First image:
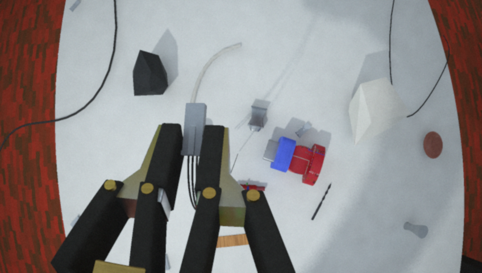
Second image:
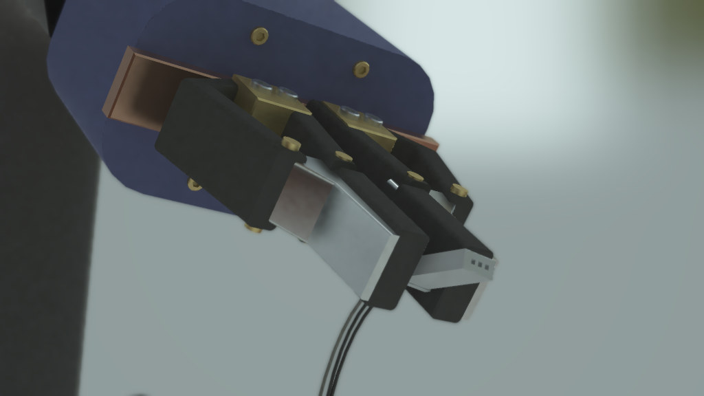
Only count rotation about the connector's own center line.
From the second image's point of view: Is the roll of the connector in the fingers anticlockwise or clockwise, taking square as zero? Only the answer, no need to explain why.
clockwise
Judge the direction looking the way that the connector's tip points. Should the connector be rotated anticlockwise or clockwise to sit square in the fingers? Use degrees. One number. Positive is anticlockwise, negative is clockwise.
-7
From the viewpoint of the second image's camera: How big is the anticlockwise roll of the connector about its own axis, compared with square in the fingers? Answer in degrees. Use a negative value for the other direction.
-7
